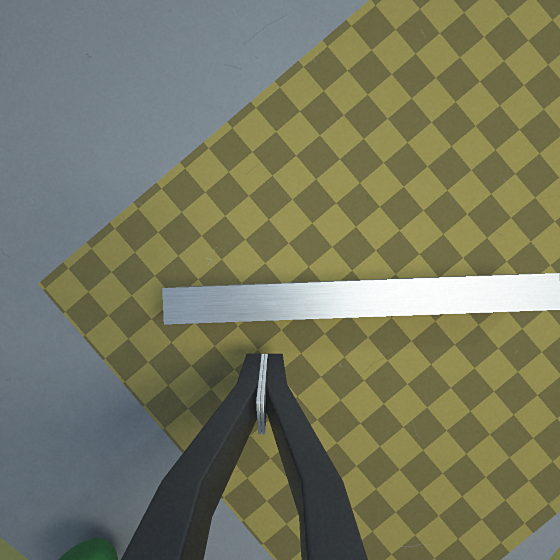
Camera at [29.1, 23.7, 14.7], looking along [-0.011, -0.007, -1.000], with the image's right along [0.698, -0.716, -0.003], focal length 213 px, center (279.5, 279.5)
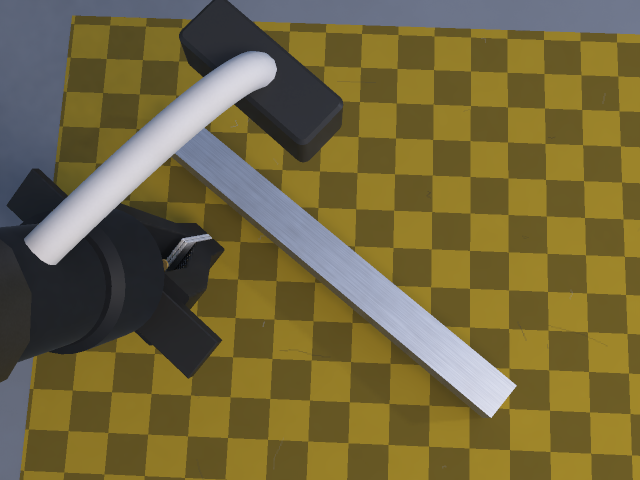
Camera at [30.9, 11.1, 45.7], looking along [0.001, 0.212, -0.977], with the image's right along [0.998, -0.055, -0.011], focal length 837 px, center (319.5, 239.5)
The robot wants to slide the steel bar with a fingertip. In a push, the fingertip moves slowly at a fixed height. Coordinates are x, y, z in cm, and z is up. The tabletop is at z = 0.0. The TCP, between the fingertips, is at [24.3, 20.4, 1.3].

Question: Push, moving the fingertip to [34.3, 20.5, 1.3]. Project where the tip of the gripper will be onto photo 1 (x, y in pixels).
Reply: [375, 253]

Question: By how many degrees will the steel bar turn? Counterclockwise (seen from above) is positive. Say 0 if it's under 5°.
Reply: -14

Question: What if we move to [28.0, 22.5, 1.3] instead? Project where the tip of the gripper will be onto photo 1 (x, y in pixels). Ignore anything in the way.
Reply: [282, 302]
